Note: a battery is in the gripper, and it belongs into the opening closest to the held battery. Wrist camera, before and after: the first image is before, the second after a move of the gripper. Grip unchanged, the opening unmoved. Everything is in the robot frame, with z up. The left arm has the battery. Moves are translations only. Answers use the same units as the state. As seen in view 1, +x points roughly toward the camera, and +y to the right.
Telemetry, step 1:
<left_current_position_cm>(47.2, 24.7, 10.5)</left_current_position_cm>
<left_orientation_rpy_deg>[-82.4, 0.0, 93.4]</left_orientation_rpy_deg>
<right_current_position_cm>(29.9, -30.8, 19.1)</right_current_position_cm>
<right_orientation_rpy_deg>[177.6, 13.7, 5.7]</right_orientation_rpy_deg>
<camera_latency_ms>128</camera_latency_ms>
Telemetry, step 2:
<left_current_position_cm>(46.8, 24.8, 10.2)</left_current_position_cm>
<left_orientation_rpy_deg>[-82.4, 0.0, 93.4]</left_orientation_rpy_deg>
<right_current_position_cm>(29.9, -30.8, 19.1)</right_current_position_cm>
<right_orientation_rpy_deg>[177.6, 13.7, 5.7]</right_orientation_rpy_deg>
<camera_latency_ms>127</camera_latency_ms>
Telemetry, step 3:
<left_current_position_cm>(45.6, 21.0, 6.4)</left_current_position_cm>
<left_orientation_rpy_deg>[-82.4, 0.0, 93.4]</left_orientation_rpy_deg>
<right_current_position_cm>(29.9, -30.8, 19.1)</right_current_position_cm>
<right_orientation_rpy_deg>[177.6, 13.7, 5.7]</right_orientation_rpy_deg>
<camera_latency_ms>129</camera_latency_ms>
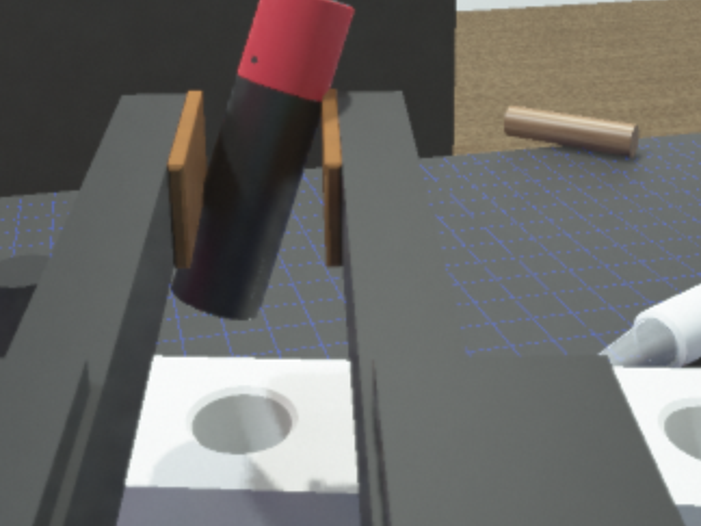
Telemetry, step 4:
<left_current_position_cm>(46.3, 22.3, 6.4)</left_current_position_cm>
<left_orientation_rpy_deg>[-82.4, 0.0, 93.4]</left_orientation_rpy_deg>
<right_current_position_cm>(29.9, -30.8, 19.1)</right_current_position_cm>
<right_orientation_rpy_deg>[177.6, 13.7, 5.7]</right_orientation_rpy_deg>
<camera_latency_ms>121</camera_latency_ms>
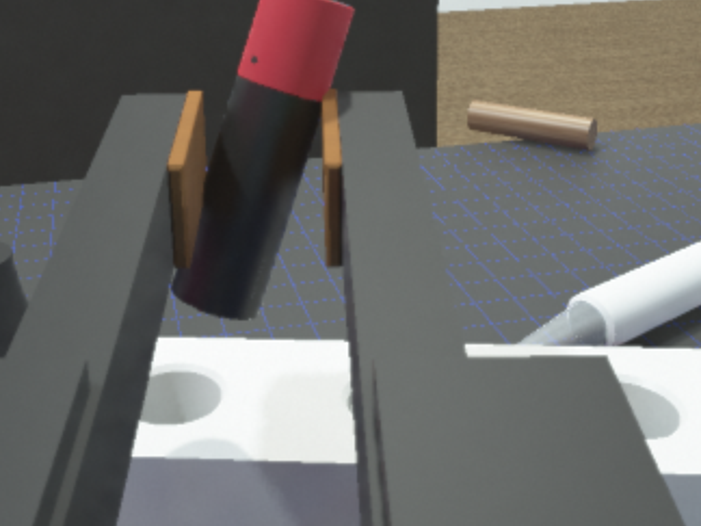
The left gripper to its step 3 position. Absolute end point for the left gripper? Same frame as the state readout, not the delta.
(45.6, 21.0, 6.4)
